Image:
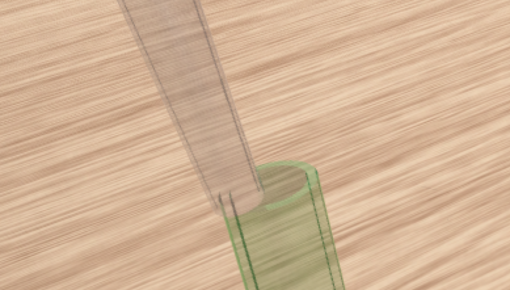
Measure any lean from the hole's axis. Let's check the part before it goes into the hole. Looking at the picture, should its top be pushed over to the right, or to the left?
Right
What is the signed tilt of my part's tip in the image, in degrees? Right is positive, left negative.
4°
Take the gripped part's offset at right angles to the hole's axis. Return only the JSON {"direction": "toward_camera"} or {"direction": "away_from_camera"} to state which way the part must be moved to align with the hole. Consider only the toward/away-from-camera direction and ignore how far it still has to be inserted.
{"direction": "away_from_camera"}
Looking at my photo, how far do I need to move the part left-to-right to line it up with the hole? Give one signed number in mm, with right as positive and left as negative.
+6.3 mm
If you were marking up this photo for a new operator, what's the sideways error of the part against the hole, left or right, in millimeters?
Left, 6.3 mm
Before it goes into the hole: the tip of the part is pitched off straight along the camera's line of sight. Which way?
Away from the lens
